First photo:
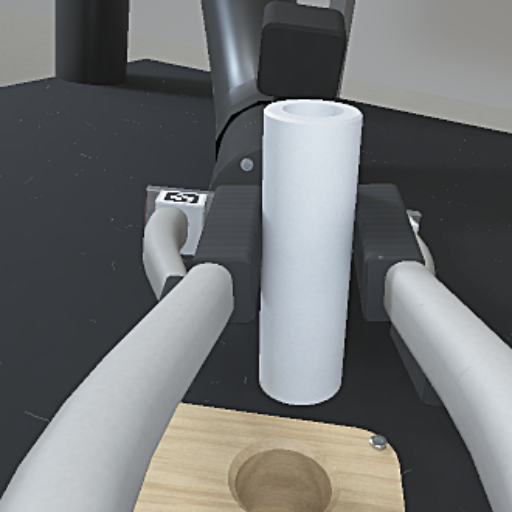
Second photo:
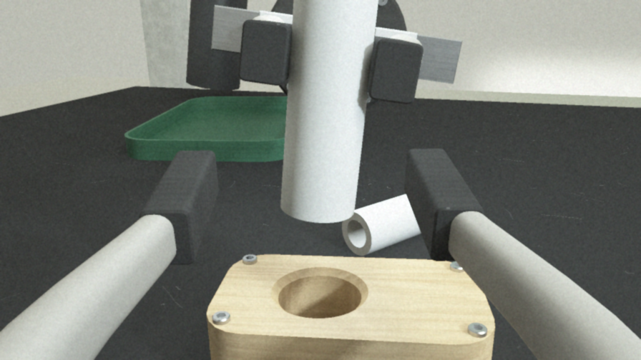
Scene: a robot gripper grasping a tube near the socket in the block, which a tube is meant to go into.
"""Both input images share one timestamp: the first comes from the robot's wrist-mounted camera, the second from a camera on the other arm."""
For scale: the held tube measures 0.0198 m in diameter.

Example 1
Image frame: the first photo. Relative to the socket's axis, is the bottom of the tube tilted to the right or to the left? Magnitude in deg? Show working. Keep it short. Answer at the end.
Bottom at (300, 377)
50 mm back along its center line: (309, 181)
If it were straight, that would be at (333, 183)
The difference has a component of 23.1 px to the left
At about 4.77 px/mm, that's 23.1 / 4.77 = 4.8 mm
Its upper end leans asin(4.8 / 50) = 6° that way, so its bottom points to the right
Answer: 6 degrees right
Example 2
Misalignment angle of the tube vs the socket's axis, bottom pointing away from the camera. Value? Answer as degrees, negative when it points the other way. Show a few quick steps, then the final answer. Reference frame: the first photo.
If it were straight, the tube would be seen about 54° from end-on
It's seen about 53° from end-on
Its upper end leans 54 - 53 = 1° nearer to the camera, so its bottom points further from the camera
Answer: 1
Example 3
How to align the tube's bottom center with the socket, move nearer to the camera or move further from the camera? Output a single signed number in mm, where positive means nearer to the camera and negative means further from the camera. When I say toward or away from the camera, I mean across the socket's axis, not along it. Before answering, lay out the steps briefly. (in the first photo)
The first photo: bottom at (300, 377), socket at (284, 478)
The second photo: bottom at (317, 207), socket at (319, 290)
Let g be the gap along the axis, d the offset away from the first photo's camera, and s the offset to the right in the first photo
s ≈ -0.4 mm
In the first photo it looks 22.7 mm out along the axis: 0.71 g + 0.71 d = 22.7
In the second photo it looks 21.8 mm out along the axis: 0.86 g - 0.51 d + 0.08 s = 21.8
Solving: g = 27.8 mm, d = 4.1 mm
Answer: 4.1
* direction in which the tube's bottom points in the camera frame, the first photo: [-0.05, 0.92, 0.39]
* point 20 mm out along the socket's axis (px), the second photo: (318, 228)
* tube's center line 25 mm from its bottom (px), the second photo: (325, 116)
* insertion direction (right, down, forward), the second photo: [0.01, 0.95, 0.32]
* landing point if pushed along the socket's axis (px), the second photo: (318, 298)
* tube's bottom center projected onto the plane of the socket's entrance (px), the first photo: (285, 466)
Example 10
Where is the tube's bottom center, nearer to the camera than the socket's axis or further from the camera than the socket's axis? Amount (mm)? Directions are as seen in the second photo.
4.1 mm nearer
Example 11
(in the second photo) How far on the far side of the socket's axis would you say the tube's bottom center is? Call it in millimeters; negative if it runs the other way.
-4.1
